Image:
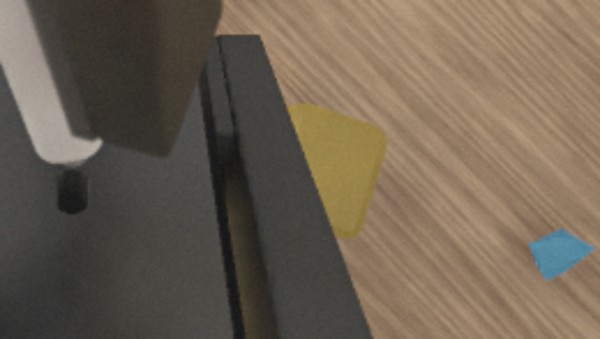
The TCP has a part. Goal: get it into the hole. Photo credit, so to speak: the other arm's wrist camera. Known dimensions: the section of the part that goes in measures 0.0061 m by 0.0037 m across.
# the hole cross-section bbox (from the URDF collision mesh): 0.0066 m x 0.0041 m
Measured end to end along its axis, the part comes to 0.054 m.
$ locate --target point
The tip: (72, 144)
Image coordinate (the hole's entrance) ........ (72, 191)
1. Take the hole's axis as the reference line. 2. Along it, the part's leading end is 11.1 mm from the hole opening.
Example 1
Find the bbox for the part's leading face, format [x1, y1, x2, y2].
[55, 121, 89, 168]
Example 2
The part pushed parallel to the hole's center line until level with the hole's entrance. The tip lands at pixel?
(72, 201)
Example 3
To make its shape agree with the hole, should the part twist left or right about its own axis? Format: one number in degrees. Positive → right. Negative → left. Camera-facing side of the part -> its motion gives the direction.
-7
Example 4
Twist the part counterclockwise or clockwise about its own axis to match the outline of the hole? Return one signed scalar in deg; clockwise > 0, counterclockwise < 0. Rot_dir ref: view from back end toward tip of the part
7
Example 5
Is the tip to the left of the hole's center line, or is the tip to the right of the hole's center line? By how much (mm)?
0.1 mm right
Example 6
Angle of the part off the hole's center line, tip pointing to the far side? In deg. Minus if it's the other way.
8
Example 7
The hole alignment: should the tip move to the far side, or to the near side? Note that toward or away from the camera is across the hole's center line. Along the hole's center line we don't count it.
Far side
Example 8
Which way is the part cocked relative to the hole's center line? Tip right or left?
Right
